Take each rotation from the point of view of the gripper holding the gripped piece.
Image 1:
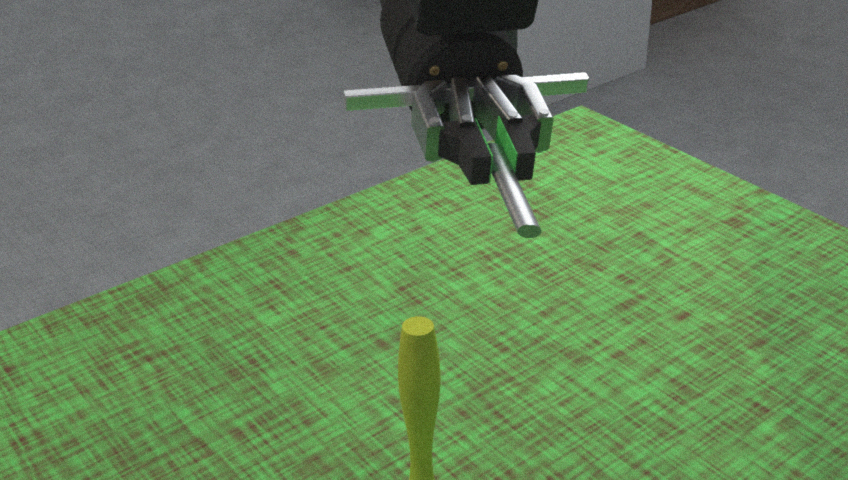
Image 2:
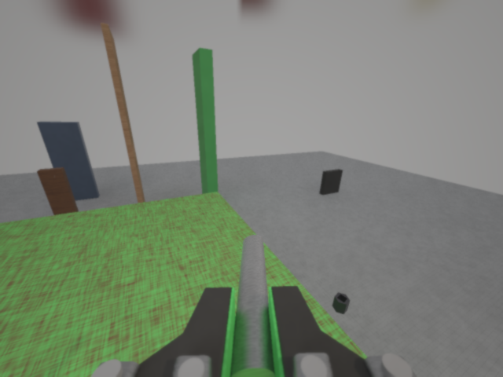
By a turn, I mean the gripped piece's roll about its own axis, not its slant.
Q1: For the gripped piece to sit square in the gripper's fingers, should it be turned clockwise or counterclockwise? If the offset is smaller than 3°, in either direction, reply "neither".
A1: clockwise
